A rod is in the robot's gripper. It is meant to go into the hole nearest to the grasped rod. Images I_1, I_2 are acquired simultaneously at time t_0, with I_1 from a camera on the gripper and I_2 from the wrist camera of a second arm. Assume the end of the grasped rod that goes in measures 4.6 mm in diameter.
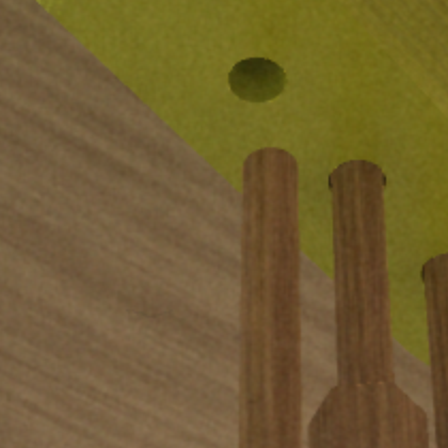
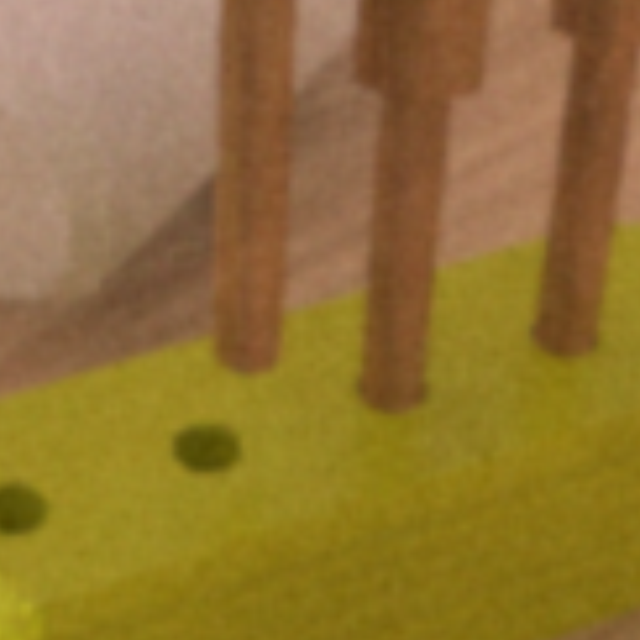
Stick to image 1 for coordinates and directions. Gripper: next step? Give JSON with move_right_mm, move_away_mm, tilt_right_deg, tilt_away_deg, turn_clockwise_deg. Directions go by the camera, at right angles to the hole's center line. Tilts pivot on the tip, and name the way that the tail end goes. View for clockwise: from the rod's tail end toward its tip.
{"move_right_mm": -1.1, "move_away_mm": -2.3, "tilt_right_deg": 0, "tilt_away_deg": 0, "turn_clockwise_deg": 0}
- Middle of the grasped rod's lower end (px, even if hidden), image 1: (270, 164)
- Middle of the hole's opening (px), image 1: (257, 81)
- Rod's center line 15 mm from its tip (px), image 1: (270, 294)
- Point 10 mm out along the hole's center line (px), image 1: (256, 160)
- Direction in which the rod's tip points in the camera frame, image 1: [0.01, -0.74, 0.67]
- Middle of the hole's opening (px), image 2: (207, 446)
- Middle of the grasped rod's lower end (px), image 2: (247, 356)
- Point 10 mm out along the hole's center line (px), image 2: (209, 336)
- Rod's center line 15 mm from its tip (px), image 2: (253, 176)
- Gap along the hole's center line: 7.8 mm
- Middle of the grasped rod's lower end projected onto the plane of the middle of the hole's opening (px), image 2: (245, 441)
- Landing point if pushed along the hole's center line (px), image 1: (270, 103)
